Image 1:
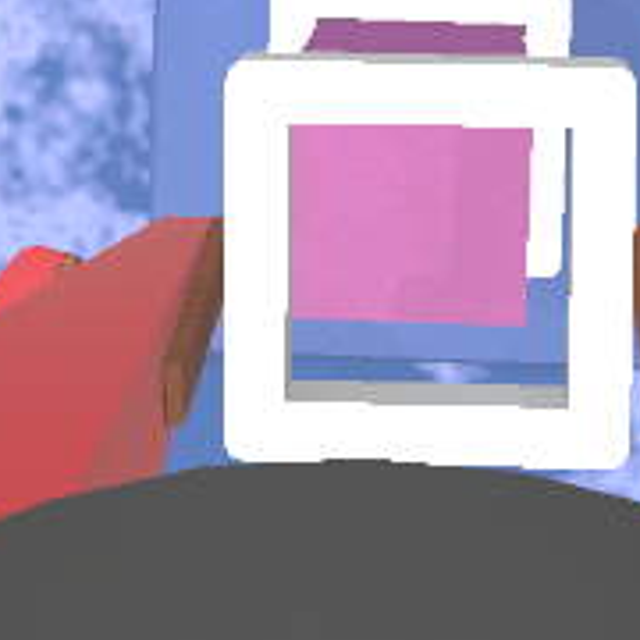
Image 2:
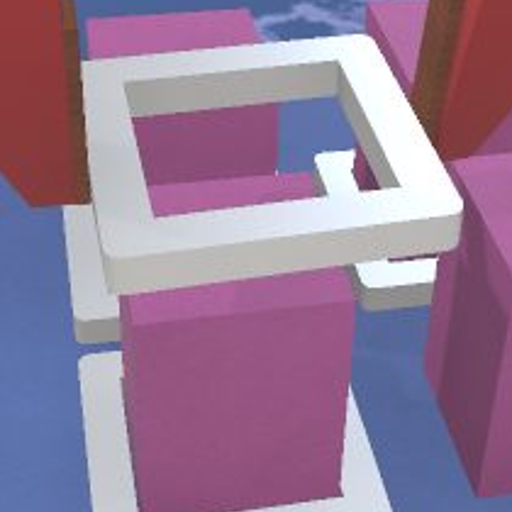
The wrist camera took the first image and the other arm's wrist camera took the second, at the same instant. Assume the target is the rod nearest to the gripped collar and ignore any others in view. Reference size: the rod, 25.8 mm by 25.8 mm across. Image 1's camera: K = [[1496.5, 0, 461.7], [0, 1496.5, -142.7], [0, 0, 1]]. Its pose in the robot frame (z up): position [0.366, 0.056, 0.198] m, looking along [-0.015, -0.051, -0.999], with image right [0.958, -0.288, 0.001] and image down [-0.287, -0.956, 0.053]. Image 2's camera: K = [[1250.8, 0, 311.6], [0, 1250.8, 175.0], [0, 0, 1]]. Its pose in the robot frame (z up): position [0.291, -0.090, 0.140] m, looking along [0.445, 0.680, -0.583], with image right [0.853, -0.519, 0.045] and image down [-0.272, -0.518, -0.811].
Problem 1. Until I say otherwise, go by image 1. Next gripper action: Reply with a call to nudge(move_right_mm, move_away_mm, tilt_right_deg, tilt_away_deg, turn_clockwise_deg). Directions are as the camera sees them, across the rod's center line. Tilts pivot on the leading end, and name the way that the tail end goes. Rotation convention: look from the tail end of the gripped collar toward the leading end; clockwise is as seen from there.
nudge(-2.9, -1.1, 1, -1, 1)
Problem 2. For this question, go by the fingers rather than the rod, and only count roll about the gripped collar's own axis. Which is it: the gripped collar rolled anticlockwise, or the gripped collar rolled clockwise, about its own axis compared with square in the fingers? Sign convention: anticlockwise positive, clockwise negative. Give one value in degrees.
0
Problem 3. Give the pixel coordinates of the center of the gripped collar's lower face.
(430, 248)
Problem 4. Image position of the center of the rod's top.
(406, 200)
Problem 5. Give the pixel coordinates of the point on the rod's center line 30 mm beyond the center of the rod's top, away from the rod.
(394, 300)
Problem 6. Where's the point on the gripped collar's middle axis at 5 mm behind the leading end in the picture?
(428, 265)
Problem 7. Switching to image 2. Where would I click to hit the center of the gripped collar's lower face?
(254, 168)
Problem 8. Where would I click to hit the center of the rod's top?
(228, 241)
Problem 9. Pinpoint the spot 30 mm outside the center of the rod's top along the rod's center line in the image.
(230, 25)
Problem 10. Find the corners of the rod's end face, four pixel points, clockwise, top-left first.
(112, 189), (308, 171), (356, 299), (132, 325)
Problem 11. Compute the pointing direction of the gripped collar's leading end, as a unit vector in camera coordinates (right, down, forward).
[-0.03, 0.80, 0.59]
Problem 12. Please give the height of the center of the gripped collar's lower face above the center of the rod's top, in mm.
12
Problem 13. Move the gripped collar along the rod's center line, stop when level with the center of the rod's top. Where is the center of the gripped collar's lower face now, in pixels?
(252, 245)
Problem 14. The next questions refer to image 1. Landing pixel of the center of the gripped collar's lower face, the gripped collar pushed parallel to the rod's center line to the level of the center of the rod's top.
(433, 213)
